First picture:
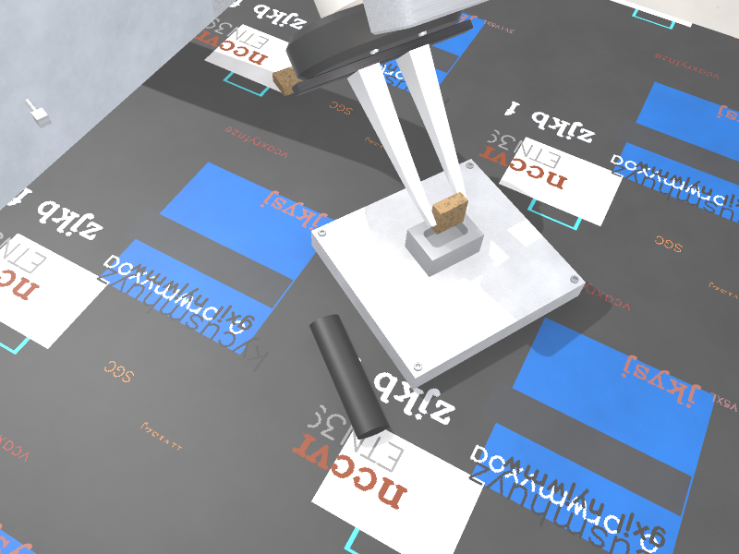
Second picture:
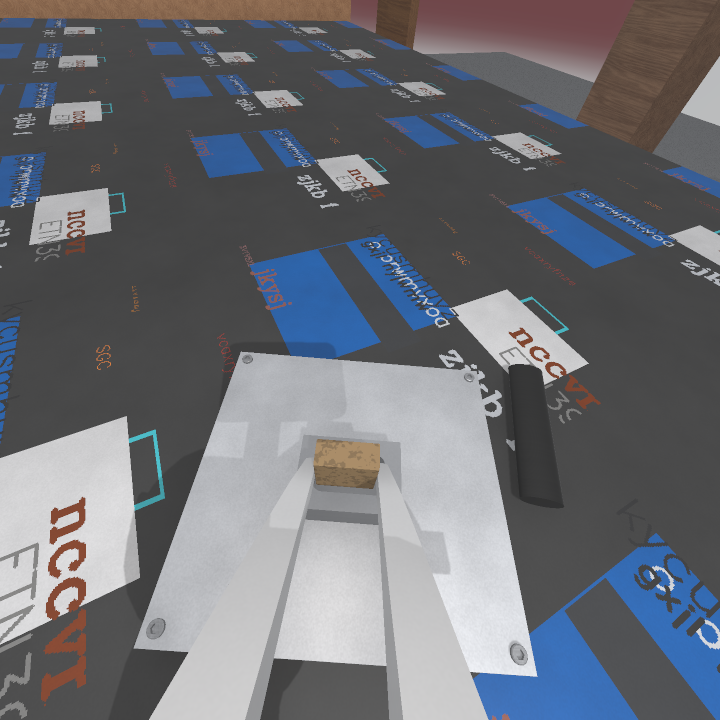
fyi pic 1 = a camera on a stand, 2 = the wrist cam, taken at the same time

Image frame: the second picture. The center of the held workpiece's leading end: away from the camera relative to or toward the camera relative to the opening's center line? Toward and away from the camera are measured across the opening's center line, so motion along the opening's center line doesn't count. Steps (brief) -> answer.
The second picture: leading end at (345, 474), opening at (349, 472)
The first picture: leading end at (446, 223), opening at (445, 232)
Let g be the gap along the axis, d the offset away from the second picture's camera, and s the offset to the right in the second picture
s ≈ -1.4 mm
In the second picture it looks -0.9 mm out along the axis: 0.32 g + 0.95 d + 0.01 s = -0.9
In the first picture it looks 5.6 mm out along the axis: 0.62 g - 0.56 d - 0.55 s = 5.6
Solving: g = 5.3 mm, d = -2.7 mm
Answer: Toward
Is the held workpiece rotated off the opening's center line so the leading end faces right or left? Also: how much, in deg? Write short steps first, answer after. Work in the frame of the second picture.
Leading end at (345, 474)
20 mm back along its center line: (347, 455)
If it were straight, that would be at (347, 455)
The difference has a component of 0.0 px right
At about 2.99 px/mm, that's 0.0 / 2.99 = 0.0 mm
Its upper end leans asin(0.0 / 20) = 0° that way
Answer: 0°
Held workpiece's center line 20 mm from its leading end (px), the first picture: (450, 203)
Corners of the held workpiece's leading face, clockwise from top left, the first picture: (428, 225), (455, 212), (463, 221), (436, 234)
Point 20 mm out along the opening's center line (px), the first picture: (450, 212)
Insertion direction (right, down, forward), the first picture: [-0.04, 0.55, 0.83]
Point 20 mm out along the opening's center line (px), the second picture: (351, 453)
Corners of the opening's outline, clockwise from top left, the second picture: (316, 450), (385, 456), (384, 496), (311, 490)
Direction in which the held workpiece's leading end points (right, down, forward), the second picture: [-0.06, 0.60, 0.79]
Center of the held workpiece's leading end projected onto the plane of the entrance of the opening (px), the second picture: (345, 479)
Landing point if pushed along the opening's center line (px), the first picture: (445, 228)
